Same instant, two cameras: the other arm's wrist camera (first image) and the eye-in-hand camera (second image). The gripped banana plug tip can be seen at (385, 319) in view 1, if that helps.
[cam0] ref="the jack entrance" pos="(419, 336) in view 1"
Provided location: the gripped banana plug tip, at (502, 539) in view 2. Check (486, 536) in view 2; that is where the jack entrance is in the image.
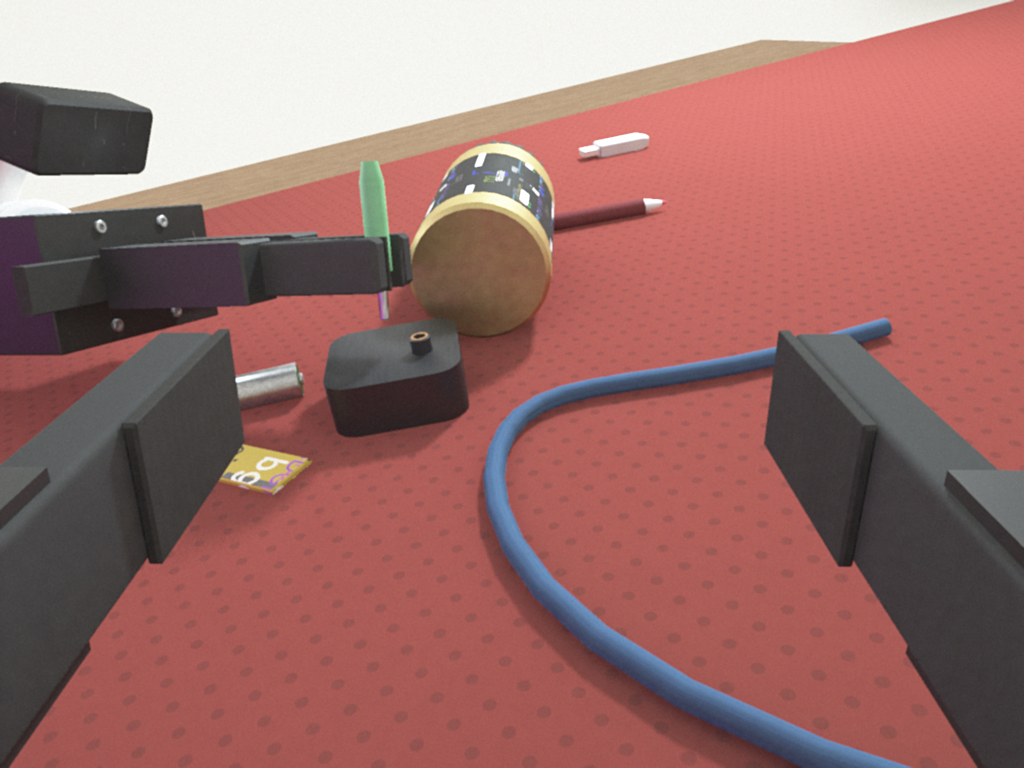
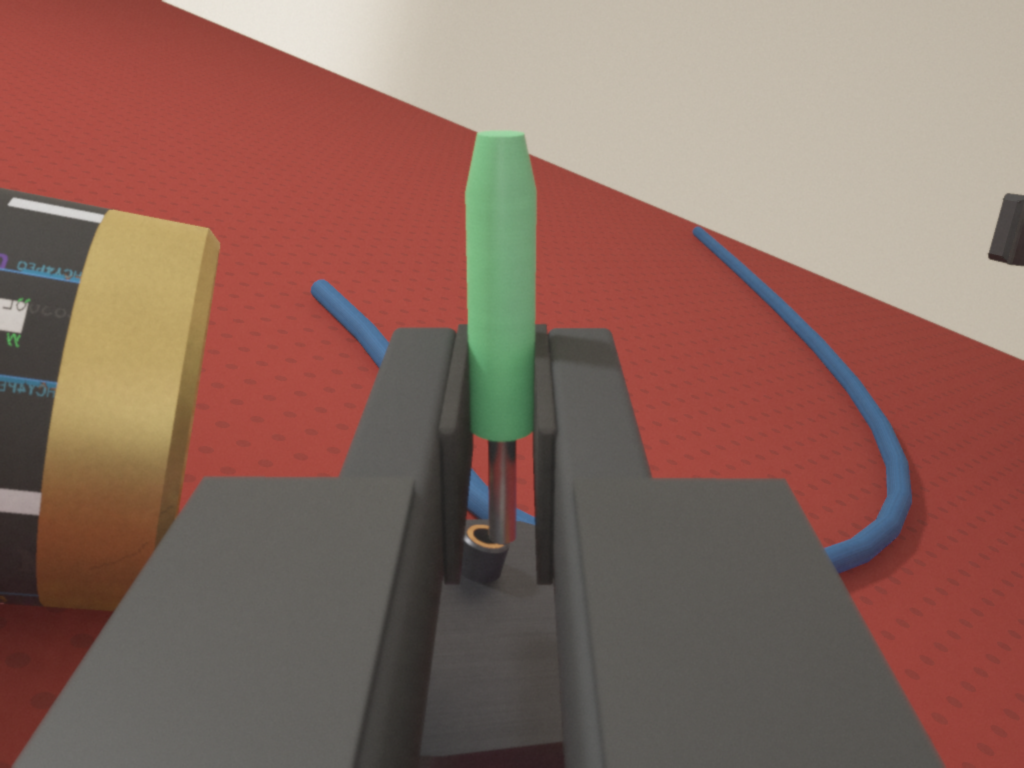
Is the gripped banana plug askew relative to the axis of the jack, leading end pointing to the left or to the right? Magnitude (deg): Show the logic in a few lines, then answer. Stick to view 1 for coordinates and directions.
Leading end at (385, 319)
50 mm back along its center line: (371, 181)
If it were straight, that would be at (355, 187)
The difference has a component of 16.9 px to the right
At about 2.86 px/mm, that's 16.9 / 2.86 = 5.9 mm
Its top leans asin(5.9 / 50) = 7° that way, so its leading end points to the left
So: Left, 7°

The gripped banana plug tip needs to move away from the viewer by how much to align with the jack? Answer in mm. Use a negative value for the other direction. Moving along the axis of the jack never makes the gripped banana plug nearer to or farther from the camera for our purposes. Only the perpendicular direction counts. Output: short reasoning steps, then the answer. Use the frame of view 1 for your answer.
View 1: leading end at (385, 319), jack at (419, 336)
View 2: leading end at (502, 539), jack at (486, 536)
Let g be the gap along the axis, d the offset away from view 1's camera, and s the offset to the right in view 1
s ≈ -10.9 mm
In view 1 it looks 8.5 mm out along the axis: 0.92 g + 0.4 d + 0.01 s = 8.5
In view 2 it looks 2.3 mm across the axis (right is positive): -0.81 d - 0.59 s = 2.3
Solving: g = 7.1 mm, d = 5.1 mm
So: -5.1

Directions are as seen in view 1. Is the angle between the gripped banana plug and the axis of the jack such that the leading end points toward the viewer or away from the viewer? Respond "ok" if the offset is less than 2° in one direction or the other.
Toward
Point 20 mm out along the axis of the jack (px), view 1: (408, 286)
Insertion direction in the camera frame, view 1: [0.14, 0.87, 0.47]
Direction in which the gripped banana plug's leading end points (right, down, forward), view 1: [0.07, 0.97, 0.23]
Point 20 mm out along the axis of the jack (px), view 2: (520, 426)
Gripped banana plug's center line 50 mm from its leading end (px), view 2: (501, 193)
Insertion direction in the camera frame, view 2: [-0.26, 0.89, 0.36]
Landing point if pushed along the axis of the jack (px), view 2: (489, 580)
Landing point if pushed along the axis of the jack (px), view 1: (389, 337)

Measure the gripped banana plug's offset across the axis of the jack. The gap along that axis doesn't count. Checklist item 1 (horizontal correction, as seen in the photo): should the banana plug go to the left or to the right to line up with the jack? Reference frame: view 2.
Left

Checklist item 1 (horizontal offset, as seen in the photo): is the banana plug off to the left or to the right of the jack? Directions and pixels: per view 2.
Right

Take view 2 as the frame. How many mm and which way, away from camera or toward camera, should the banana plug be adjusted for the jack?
11.8 mm away from the camera.

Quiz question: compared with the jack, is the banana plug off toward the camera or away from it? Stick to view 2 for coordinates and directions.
Toward it
